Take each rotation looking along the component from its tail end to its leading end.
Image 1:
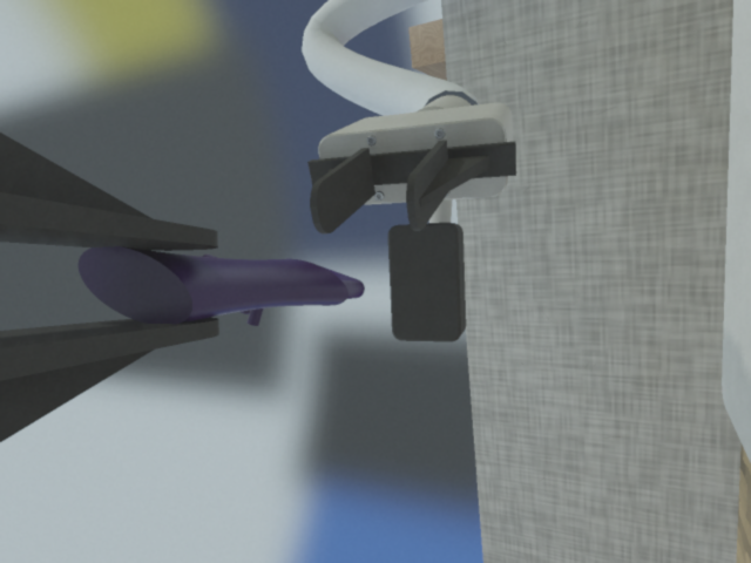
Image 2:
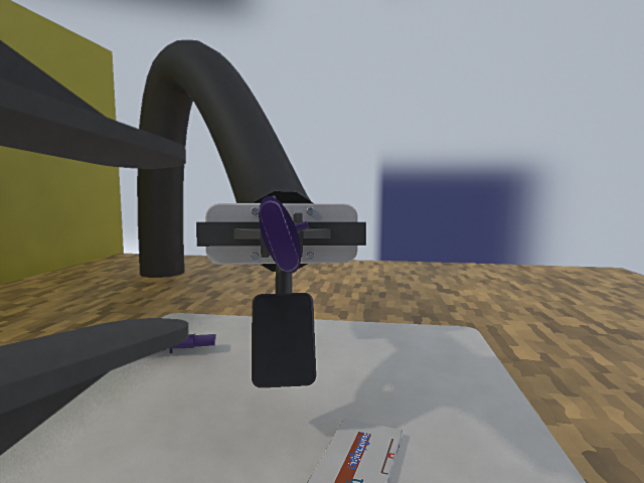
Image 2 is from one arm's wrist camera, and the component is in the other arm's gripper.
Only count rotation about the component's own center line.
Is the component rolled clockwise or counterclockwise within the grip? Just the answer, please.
Clockwise
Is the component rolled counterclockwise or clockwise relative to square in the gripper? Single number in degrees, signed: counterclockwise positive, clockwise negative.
-19
